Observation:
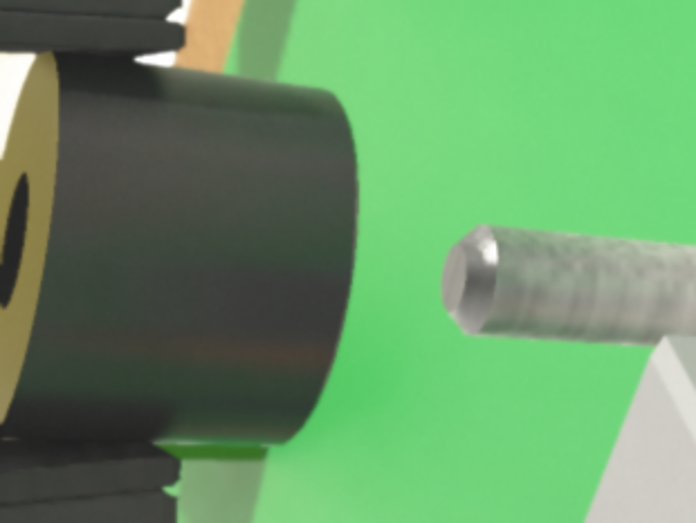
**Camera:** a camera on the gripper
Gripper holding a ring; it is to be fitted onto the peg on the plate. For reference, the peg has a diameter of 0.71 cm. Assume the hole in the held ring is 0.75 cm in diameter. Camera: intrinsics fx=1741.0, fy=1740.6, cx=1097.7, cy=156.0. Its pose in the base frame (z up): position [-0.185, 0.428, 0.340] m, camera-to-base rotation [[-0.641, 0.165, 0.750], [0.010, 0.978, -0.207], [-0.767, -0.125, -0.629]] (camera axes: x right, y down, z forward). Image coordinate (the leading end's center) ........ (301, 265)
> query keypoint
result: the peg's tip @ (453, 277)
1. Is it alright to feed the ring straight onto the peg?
Yes. It's lined up and straight, so push it straight on.
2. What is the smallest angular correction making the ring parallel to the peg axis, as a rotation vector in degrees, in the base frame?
[0, 0, 0]
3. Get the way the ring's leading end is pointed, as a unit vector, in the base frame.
[0.00, 0.01, -1.00]
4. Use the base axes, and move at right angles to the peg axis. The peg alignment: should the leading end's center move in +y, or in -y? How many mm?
0.0 mm
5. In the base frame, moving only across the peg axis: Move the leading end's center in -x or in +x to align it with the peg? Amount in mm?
-x, 0.1 mm
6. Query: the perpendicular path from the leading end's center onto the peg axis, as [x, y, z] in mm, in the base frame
[-0.1, 0.0, 0.0]
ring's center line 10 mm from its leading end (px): (113, 249)
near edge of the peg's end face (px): (465, 278)
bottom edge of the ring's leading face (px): (276, 445)
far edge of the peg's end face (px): (441, 276)
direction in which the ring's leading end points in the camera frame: [0.77, 0.13, 0.63]
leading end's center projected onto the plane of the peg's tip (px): (453, 278)
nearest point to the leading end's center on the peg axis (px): (301, 265)
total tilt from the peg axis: 0°
